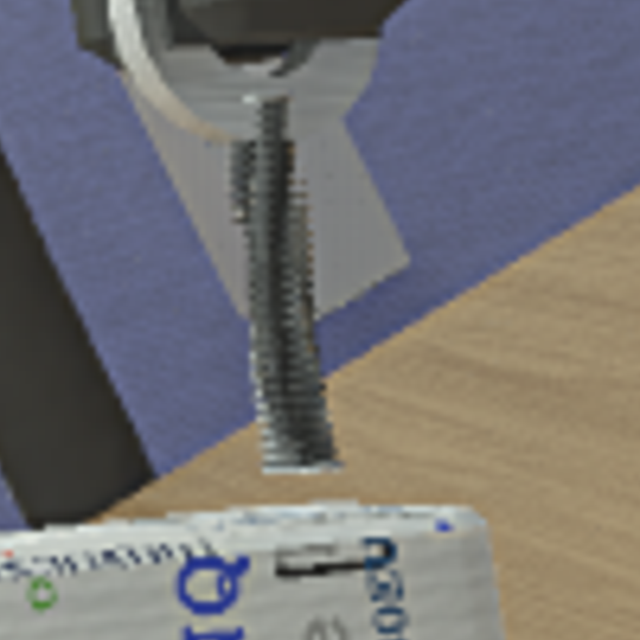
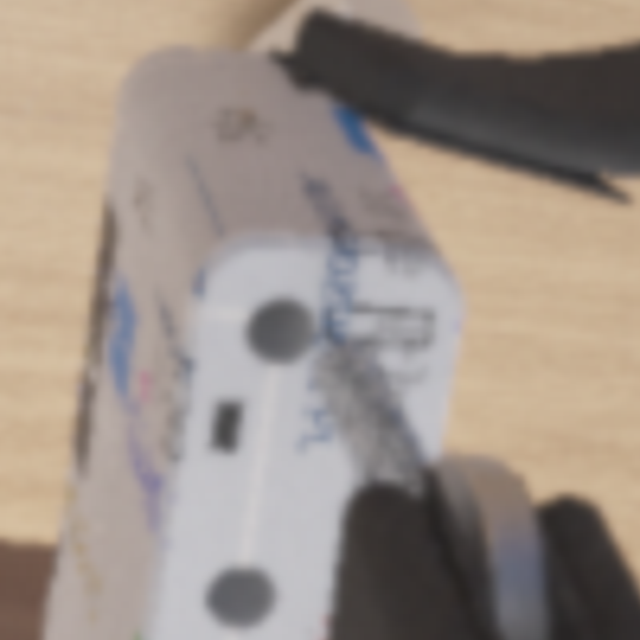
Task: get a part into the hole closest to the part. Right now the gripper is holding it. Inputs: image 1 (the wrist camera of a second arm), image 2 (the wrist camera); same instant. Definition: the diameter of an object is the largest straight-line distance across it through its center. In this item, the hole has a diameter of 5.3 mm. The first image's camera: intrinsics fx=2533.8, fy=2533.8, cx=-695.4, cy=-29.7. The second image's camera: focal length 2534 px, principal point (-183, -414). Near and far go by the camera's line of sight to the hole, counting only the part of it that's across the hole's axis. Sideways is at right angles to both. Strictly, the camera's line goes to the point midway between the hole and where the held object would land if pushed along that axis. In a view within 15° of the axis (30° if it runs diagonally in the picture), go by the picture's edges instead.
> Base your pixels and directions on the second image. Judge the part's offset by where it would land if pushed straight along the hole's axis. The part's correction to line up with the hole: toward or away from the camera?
Toward
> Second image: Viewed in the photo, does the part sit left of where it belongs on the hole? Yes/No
No
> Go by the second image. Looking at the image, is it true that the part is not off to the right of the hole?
No
